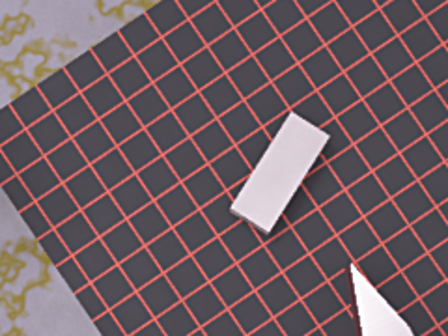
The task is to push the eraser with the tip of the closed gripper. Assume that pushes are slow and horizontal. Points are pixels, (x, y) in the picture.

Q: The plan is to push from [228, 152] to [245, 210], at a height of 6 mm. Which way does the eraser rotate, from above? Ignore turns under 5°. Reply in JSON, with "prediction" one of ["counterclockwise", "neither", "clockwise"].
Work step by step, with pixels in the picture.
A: In the picture, it goes mostly down.
The center of mass is at [279, 174].
The push's line passes left of the center of mass.
Pushing down, left of the center of mass, turns it counterclockwise.
Answer: {"prediction": "counterclockwise"}
